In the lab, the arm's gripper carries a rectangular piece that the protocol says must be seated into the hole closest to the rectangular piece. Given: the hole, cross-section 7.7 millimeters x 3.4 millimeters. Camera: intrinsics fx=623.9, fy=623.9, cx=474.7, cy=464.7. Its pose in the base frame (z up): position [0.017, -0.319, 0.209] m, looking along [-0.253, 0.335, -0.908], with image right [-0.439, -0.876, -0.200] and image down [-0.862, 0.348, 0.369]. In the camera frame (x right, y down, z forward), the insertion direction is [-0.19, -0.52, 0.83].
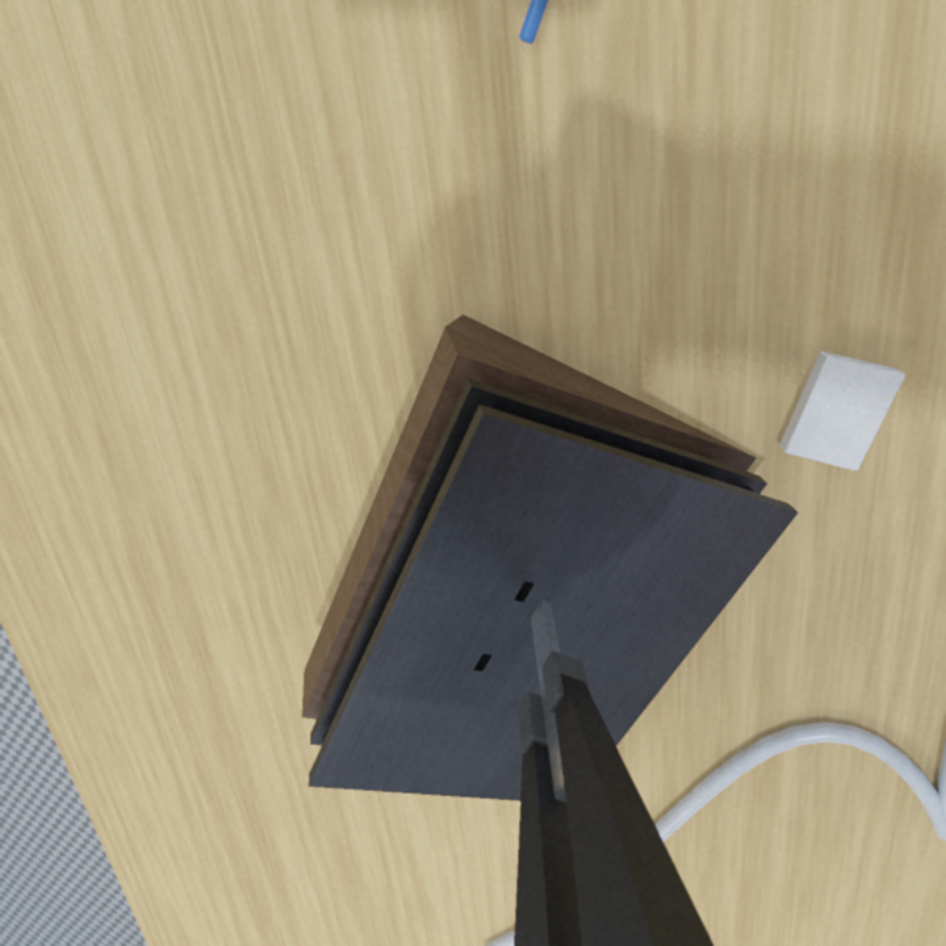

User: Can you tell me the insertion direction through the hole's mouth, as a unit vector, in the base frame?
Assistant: [0.32, 0.26, -0.91]
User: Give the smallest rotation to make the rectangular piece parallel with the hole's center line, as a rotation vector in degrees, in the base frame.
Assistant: [6, -13, -2]
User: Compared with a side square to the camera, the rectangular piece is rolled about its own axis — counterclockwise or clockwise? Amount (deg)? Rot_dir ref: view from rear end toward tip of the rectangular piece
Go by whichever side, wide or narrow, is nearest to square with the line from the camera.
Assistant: Clockwise, 34.2°
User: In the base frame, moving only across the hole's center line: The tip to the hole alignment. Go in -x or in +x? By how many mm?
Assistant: +x, 2.0 mm
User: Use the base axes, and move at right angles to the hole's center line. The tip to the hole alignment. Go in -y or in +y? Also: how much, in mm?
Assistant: +y, 2.0 mm
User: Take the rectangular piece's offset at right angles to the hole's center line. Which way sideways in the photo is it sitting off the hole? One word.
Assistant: right
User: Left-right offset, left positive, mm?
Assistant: -2.5 mm
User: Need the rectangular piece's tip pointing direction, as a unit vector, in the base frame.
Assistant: [0.09, 0.18, -0.98]
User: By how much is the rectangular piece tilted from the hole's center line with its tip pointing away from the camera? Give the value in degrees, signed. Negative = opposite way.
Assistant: 12.3
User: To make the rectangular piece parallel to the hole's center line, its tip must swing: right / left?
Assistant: Left
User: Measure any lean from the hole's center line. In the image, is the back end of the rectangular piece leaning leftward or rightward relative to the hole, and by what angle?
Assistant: Leftward, 7.2°
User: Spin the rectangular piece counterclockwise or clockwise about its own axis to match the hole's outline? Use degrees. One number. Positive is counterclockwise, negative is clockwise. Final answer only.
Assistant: 1.5
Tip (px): (540, 611)
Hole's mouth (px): (524, 591)
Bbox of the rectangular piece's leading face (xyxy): [530, 599, 551, 623]
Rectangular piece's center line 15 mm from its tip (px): (546, 646)
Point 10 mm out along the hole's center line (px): (533, 616)
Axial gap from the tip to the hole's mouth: 7.5 mm
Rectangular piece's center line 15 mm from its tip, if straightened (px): (556, 652)
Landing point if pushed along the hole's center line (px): (533, 593)
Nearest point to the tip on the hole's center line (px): (530, 610)
